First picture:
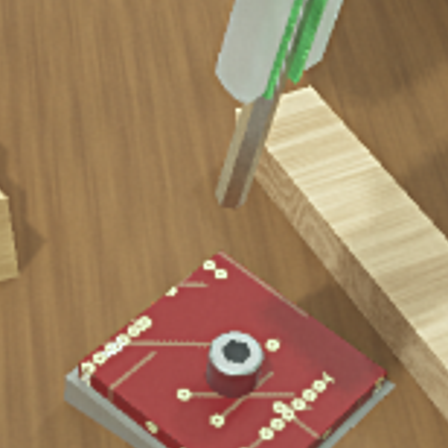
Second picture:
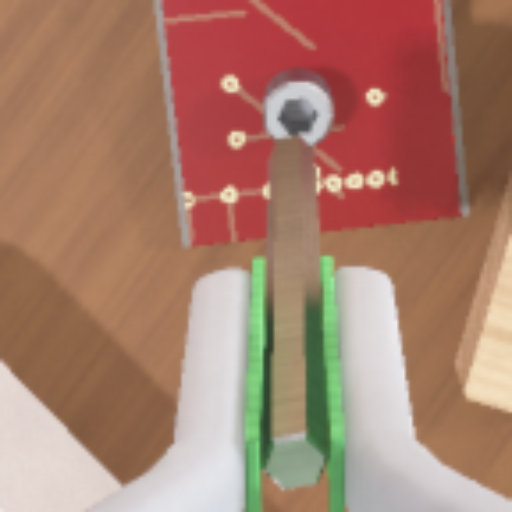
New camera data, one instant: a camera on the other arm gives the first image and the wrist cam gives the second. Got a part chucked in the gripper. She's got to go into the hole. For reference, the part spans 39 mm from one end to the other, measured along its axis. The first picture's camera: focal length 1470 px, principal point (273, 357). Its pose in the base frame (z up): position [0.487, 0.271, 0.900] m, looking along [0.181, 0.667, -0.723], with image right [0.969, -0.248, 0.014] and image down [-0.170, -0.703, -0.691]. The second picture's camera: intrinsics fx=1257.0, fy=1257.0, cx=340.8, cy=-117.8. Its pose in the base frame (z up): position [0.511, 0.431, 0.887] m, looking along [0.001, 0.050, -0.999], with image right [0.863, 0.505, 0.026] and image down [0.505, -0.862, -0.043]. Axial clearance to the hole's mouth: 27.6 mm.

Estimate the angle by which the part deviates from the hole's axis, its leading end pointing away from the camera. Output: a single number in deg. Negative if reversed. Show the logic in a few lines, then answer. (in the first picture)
If it were straight, the part would be seen about 44° from end-on
It's seen about 40° from end-on
Its tail end leans 44 - 40 = 4° towards the camera, so its leading end points away from the camera
So: 4

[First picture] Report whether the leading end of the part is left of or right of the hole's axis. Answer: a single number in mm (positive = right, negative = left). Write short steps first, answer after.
Leading end at (229, 198), hole at (236, 351)
Gap along the axis ≈ 27.6 mm
Pushed straight in, it lands at (208, 332)
Its miss has a component of 30.5 px left
Scale that way ≈ 6.97 px/mm
Offset = 30.5 / 6.97 = 4.4 mm
So: -4.4

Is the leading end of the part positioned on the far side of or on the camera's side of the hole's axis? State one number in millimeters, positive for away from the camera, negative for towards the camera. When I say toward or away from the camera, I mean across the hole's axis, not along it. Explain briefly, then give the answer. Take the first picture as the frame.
The first picture: leading end at (229, 198), hole at (236, 351)
The second picture: leading end at (291, 153), hole at (298, 116)
Let g be the gap along the axis, d the offset away from the first picture's camera, and s the offset to the right in the first picture
s ≈ -4.4 mm
In the first picture it looks 19.2 mm out along the axis: 0.62 g + 0.78 d + 0.01 s = 19.2
In the second picture it looks 3.2 mm out along the axis: 0.29 g - 0.59 d + 0.75 s = 3.2
Solving: g = 27.7 mm, d = 2.6 mm
So: 2.6

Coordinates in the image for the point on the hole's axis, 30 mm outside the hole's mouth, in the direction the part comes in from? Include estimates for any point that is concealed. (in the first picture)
(263, 206)

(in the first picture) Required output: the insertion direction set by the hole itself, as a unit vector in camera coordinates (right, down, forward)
[-0.13, 0.61, 0.78]

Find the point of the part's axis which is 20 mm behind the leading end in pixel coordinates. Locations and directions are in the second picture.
(293, 279)

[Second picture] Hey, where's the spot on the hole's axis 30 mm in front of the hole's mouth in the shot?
(300, 219)

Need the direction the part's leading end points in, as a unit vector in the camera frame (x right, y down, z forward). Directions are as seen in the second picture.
[-0.04, -0.24, 0.97]

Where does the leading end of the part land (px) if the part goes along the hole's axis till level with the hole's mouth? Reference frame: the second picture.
(291, 71)

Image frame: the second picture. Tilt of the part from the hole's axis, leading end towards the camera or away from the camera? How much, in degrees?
Towards, 8°

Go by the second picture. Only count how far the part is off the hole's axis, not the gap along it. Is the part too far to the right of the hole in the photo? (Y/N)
N

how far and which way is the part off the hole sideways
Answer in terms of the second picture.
0.7 mm left
